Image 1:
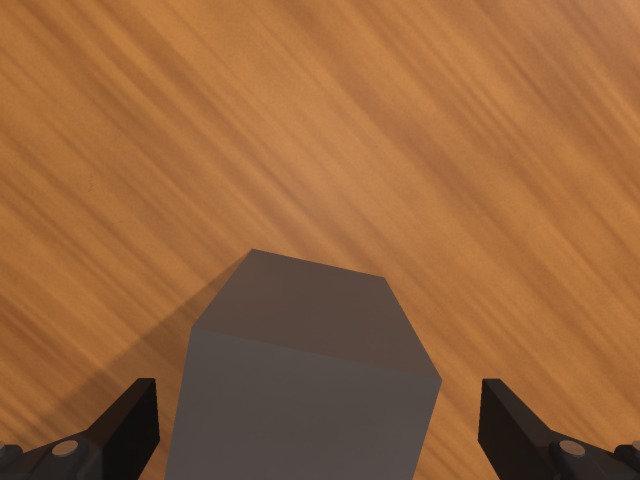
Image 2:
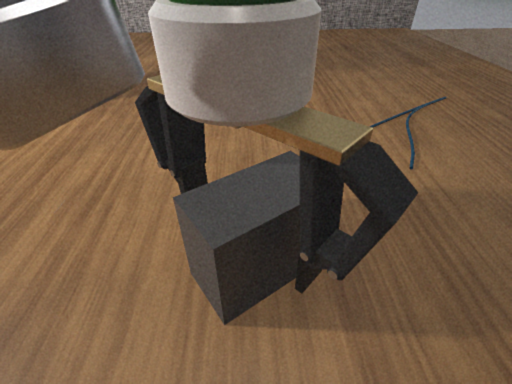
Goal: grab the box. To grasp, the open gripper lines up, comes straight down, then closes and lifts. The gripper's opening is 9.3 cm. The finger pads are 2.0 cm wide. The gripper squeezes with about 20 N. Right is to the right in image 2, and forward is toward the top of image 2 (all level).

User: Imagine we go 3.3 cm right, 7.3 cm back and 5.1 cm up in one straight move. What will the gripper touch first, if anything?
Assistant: The box
